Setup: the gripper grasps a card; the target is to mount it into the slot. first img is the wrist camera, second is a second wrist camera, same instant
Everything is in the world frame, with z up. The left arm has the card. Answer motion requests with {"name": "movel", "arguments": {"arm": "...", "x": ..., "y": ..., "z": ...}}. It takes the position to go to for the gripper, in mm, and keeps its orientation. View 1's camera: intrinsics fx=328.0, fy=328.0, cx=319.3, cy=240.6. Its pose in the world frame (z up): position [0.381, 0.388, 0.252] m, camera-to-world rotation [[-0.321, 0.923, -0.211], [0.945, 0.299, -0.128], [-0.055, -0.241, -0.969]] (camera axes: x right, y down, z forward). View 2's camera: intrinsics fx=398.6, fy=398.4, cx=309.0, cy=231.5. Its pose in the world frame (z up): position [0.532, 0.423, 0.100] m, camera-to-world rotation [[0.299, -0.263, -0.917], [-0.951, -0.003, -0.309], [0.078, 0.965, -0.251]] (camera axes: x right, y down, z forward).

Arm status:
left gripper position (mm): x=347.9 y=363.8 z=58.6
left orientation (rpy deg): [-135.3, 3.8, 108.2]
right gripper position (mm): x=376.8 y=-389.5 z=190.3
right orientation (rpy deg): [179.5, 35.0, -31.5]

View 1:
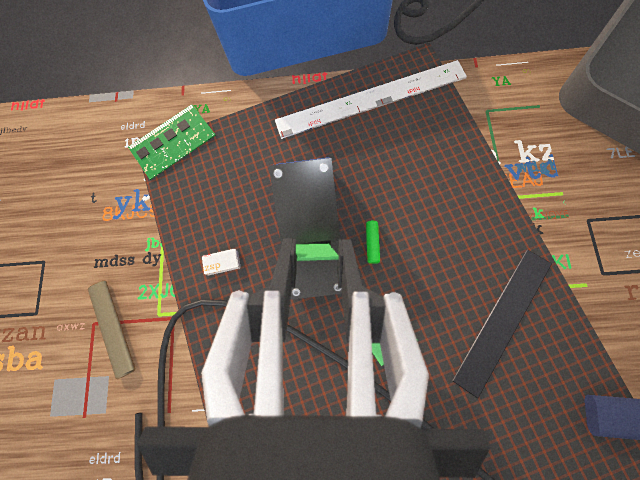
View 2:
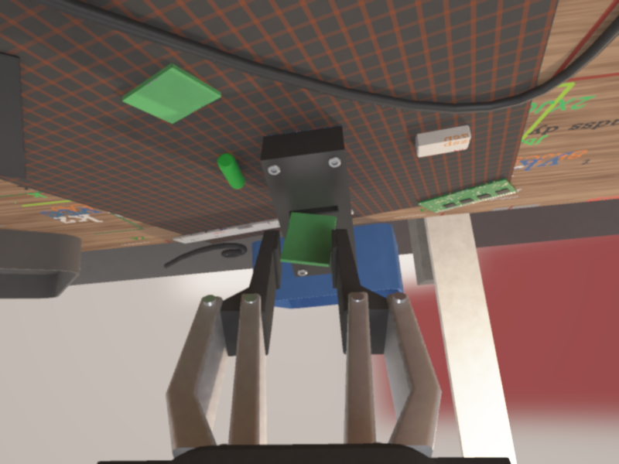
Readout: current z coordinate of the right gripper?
190.3
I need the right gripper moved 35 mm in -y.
{"name": "movel", "arguments": {"arm": "right", "x": 376.8, "y": -424.5, "z": 190.3}}
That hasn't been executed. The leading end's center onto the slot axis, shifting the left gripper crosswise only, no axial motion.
{"name": "movel", "arguments": {"arm": "left", "x": 348.6, "y": 364.2, "z": 58.2}}
